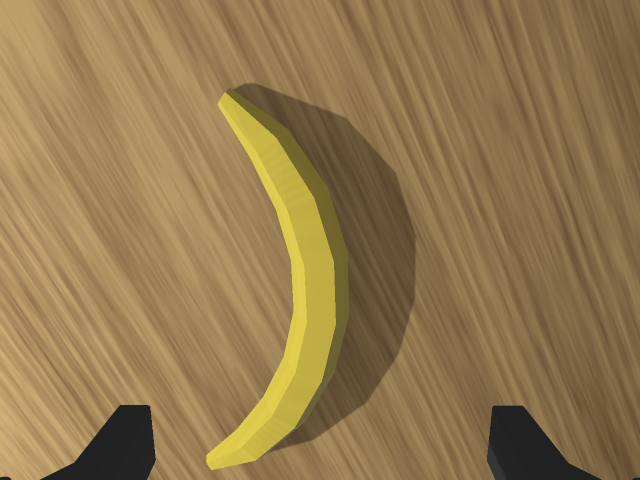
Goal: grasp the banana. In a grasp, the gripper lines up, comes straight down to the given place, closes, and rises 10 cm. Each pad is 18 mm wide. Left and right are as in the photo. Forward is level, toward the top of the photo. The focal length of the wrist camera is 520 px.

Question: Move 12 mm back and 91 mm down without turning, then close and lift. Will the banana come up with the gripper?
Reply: No
